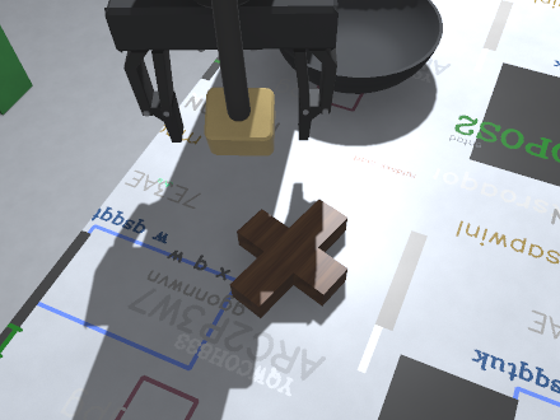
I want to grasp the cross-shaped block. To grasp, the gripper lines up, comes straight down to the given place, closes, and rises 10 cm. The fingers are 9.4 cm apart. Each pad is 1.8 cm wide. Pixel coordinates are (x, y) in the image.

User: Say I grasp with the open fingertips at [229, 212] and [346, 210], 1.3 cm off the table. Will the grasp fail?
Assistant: Yes.
